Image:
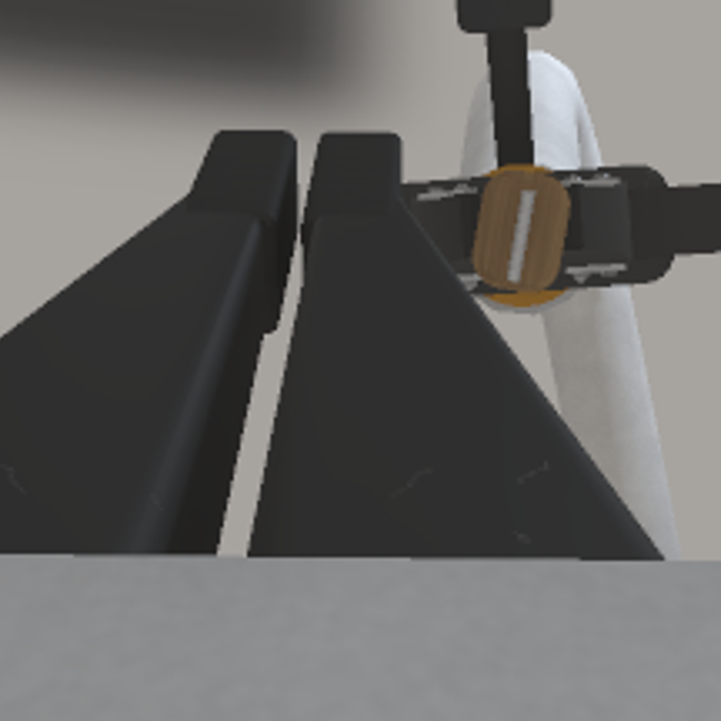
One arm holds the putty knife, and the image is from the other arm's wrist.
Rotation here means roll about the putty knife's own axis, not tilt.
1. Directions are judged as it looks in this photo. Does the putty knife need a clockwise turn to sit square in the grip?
No

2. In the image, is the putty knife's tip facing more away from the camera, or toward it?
Toward

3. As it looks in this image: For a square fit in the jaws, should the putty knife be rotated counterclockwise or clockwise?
Counterclockwise

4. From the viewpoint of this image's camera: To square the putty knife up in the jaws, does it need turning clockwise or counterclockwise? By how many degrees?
Counterclockwise, 15 deg
